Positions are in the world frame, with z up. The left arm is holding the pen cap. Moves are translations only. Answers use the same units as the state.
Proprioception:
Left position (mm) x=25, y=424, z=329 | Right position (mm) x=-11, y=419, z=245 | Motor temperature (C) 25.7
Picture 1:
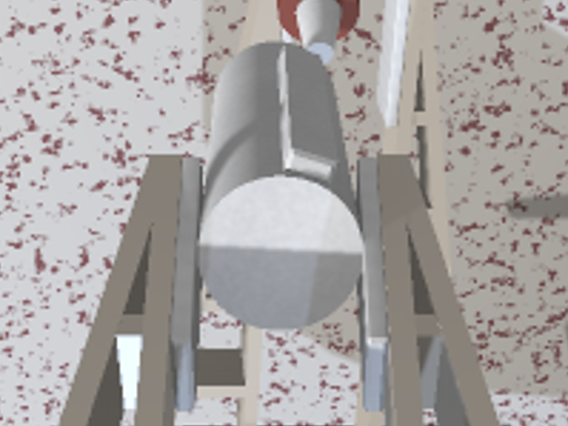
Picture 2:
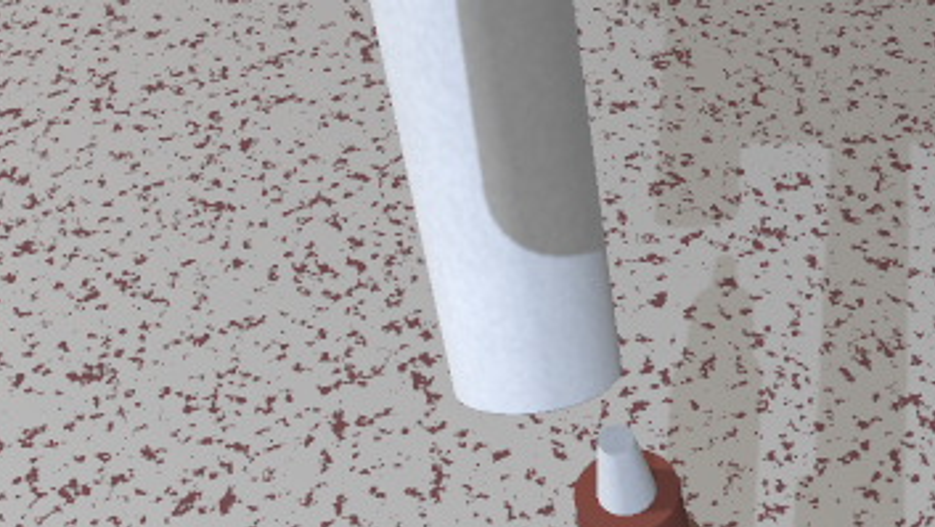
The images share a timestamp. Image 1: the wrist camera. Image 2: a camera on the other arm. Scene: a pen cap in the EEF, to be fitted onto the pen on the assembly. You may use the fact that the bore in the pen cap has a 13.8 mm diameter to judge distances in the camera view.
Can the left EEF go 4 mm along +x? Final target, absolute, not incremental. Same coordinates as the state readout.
x=29, y=424, z=329
